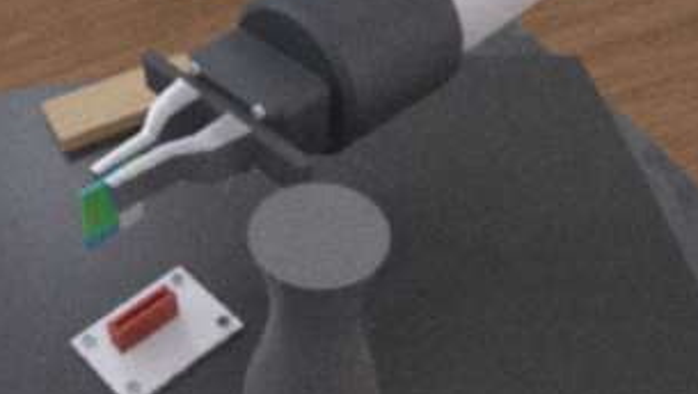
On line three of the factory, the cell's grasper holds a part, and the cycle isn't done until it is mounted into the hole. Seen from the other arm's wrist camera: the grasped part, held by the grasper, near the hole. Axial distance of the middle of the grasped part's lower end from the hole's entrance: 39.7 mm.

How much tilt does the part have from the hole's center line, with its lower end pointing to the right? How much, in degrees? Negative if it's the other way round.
-4.8
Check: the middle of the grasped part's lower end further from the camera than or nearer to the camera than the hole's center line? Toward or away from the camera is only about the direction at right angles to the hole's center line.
Further
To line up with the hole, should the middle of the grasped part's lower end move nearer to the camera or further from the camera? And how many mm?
Nearer, 6 mm
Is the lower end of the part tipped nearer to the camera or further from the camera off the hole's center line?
Further
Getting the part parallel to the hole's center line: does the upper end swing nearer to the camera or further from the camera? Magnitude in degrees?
Further, 8.8°
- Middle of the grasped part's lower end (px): x=115, y=231
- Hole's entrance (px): x=141, y=308
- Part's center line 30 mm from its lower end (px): x=111, y=179
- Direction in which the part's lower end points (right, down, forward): [-0.14, 0.47, 0.87]
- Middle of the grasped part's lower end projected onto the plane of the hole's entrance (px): x=131, y=299
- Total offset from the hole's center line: 6 mm
